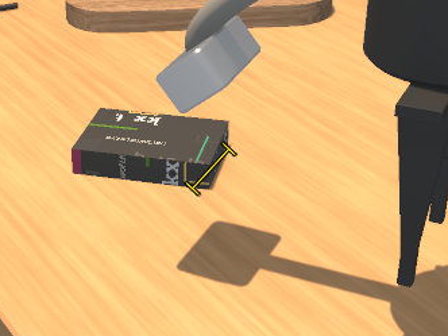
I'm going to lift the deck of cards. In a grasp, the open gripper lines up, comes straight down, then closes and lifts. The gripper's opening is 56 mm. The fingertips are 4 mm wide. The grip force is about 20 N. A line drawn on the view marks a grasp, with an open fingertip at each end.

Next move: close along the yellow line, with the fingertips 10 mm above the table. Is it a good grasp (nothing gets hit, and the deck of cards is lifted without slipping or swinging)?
No.
